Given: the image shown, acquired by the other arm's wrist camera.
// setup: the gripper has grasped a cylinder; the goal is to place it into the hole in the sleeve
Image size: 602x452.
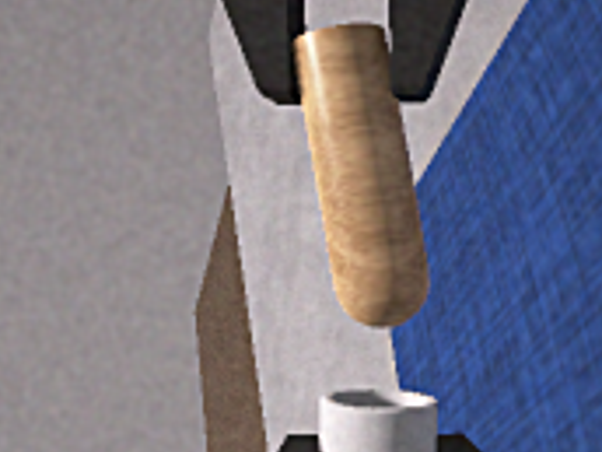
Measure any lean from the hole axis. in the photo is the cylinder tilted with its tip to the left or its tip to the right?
right
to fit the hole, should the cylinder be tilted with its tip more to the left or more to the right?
left
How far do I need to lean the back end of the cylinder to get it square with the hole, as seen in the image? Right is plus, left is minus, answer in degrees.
10°
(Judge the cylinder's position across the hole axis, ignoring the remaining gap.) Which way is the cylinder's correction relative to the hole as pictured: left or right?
Left
